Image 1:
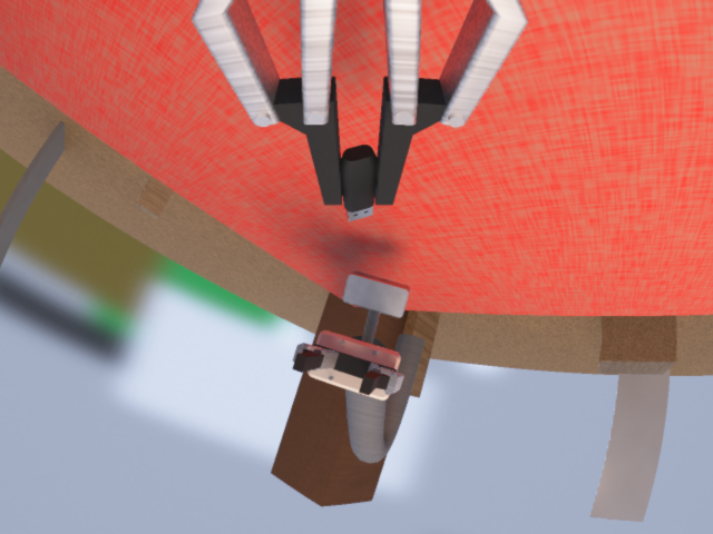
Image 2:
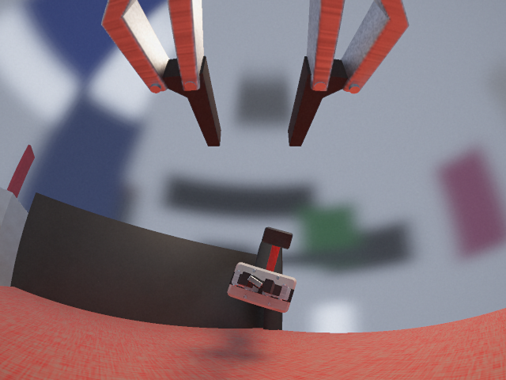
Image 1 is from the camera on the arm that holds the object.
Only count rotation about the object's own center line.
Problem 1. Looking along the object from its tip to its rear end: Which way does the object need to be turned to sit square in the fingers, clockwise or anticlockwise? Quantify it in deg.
Anticlockwise, 17°

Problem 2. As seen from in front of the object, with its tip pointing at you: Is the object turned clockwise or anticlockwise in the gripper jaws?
Clockwise

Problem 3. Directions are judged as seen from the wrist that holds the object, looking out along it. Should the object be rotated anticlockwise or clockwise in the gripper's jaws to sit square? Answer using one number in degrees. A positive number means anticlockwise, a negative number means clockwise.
-17

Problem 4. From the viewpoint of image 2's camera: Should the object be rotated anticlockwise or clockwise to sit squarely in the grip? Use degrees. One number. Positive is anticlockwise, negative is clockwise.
17
